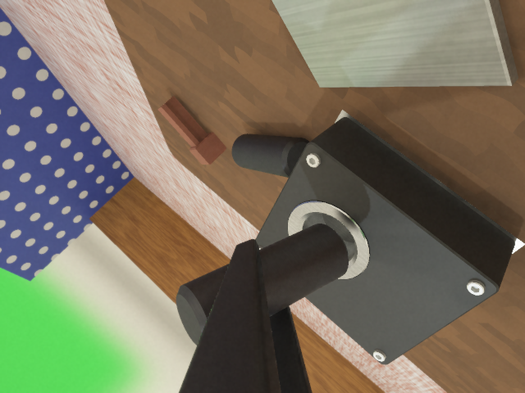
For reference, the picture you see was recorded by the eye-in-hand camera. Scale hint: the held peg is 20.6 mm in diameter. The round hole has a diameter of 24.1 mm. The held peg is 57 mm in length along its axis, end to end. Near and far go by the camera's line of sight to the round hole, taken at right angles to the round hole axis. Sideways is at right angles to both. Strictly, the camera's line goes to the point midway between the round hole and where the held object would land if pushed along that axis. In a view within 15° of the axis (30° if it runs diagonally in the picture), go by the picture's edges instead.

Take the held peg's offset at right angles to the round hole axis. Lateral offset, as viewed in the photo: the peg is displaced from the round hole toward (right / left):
Right

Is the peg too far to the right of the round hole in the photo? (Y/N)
Y

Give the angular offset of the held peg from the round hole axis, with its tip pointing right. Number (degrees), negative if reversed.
17.2

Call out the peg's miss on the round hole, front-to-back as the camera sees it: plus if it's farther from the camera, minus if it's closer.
-13 mm

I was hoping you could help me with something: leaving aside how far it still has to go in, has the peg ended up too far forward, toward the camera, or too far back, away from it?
forward
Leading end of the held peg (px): (331, 248)
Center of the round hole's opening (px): (325, 242)
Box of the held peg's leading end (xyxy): [316, 226, 348, 269]
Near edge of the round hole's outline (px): (339, 225)
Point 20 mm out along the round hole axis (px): (299, 271)
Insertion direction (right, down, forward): [0.58, -0.47, 0.66]
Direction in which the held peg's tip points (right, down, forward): [0.81, -0.31, 0.50]
